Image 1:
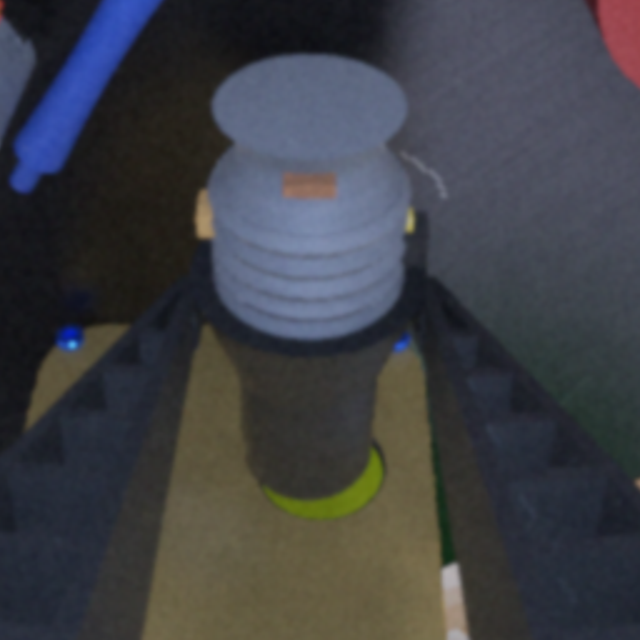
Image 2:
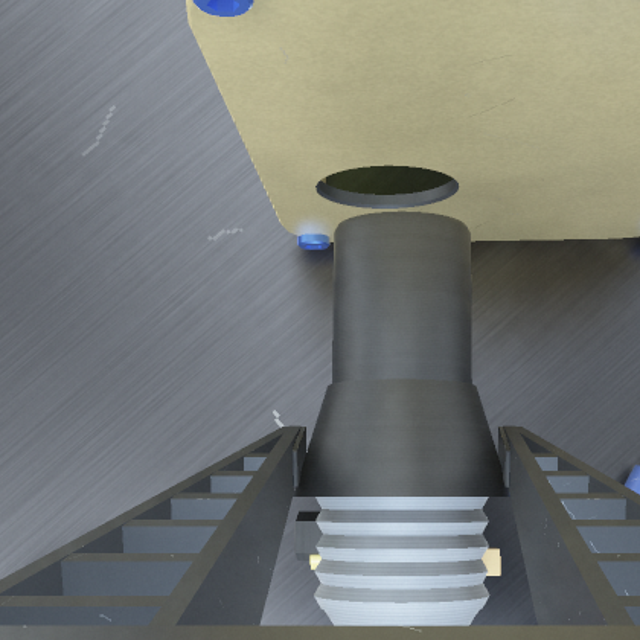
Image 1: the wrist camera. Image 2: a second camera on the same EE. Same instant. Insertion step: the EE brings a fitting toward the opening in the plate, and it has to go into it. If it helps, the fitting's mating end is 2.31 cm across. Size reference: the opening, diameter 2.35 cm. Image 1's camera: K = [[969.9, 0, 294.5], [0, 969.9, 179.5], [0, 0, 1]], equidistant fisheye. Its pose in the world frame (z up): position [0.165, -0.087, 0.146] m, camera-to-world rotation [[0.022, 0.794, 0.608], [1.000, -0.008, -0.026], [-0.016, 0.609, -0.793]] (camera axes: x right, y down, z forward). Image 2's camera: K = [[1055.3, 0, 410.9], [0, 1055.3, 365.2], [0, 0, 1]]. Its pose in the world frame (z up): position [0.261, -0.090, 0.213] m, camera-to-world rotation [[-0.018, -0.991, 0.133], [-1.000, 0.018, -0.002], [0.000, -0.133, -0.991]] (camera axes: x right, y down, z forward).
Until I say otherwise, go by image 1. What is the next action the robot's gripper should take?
Shift the fitting 2.5 mm right and 2.2 mm away from the camera. Then guide it straight in.
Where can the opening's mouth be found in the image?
[320, 466]
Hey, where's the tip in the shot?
[307, 451]
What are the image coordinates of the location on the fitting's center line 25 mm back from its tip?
[308, 359]
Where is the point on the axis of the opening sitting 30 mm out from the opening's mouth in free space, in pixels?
[320, 361]
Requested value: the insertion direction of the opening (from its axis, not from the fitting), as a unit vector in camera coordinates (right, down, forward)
[0.02, 0.79, 0.61]
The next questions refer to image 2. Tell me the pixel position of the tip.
[402, 229]
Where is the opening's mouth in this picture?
[387, 188]
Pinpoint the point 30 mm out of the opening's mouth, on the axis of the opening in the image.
[390, 361]
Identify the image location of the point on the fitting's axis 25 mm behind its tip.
[402, 376]
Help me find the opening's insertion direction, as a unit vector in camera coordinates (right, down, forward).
[-0.02, -0.99, 0.13]
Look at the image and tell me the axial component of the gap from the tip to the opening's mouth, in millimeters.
7.8
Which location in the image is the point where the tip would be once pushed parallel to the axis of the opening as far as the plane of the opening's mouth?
[401, 184]
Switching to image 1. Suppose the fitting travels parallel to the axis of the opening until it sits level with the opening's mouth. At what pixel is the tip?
[307, 475]
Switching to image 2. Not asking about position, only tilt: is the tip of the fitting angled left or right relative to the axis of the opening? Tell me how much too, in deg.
1° right
